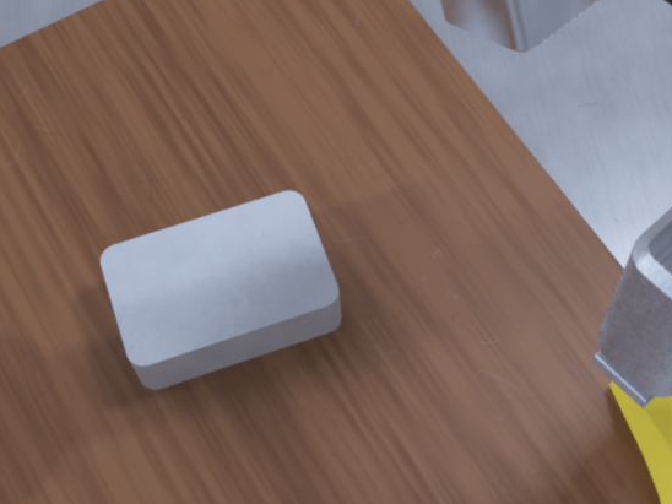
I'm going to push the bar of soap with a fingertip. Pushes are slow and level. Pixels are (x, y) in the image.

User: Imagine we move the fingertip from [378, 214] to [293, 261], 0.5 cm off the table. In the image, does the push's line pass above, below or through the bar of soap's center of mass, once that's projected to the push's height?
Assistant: Through it

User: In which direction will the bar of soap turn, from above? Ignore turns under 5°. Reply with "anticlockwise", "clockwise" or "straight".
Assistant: straight
